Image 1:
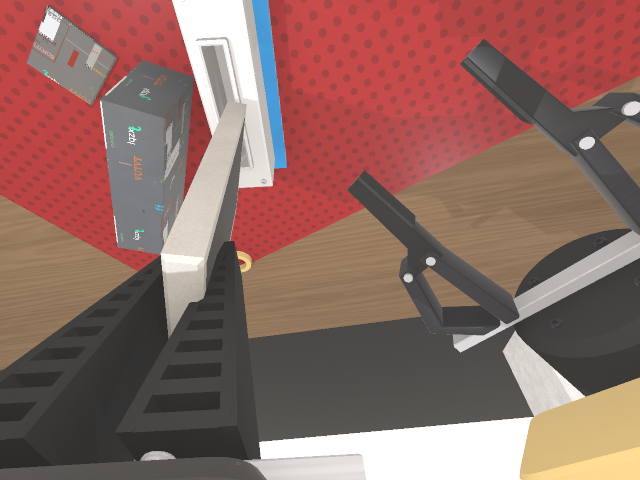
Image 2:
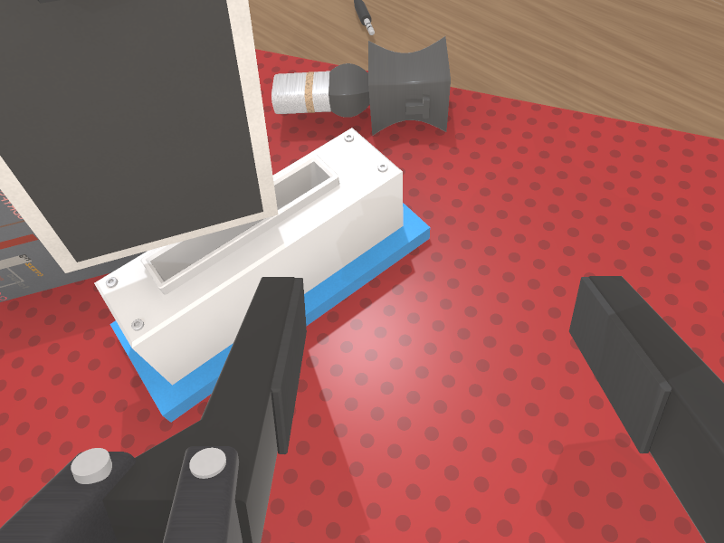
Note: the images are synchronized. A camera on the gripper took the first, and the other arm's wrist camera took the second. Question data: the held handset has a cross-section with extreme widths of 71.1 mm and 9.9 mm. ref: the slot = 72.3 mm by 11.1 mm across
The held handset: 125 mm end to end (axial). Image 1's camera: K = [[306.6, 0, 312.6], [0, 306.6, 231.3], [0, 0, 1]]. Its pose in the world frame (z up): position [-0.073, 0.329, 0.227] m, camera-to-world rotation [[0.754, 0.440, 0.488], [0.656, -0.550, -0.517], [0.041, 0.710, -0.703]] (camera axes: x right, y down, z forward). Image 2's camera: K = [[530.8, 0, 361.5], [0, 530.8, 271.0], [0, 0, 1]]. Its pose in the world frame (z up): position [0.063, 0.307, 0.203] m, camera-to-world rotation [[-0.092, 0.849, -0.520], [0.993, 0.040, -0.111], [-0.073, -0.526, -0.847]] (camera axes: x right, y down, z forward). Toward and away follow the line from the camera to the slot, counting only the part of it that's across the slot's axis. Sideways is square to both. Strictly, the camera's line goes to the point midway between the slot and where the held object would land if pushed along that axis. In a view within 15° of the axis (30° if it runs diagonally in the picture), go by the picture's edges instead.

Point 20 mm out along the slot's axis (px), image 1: (222, 132)
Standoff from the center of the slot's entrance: 9 mm
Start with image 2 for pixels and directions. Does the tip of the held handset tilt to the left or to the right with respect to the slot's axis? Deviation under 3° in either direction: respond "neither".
Left
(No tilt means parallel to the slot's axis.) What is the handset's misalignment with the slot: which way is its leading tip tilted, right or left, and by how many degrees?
Left, 6.5 degrees
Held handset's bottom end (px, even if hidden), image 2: (174, 234)
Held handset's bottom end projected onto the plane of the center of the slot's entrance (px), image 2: (184, 248)
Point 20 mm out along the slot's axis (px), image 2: (227, 179)
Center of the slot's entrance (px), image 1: (228, 115)
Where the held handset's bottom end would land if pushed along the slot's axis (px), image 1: (235, 152)
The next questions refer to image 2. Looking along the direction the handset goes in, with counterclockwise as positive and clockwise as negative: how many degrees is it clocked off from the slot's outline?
-15.9°
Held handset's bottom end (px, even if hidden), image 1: (233, 160)
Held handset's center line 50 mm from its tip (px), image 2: (127, 119)
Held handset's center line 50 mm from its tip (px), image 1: (221, 205)
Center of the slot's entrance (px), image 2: (242, 215)
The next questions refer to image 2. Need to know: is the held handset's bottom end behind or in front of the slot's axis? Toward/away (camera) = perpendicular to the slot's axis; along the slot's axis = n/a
In front
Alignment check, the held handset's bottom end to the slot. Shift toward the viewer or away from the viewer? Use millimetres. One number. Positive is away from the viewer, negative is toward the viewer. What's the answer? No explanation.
2
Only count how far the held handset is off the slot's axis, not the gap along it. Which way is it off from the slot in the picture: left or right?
Left
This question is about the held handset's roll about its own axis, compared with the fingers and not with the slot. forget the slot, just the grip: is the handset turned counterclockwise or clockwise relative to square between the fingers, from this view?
clockwise
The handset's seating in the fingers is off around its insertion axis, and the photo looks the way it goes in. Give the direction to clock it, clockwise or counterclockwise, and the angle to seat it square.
counterclockwise, 15.7°
